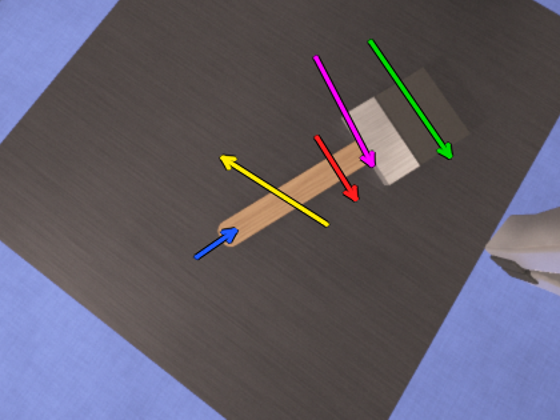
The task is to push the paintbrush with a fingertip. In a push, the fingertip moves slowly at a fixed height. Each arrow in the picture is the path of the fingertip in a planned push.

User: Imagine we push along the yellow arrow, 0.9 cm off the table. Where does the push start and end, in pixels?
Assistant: From (326, 224) to (222, 157)

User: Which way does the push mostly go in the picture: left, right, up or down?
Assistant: left

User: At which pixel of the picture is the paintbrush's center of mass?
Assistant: (364, 150)

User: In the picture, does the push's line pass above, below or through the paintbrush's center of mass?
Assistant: Below it

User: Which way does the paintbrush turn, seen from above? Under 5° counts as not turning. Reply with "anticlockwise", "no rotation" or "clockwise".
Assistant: clockwise
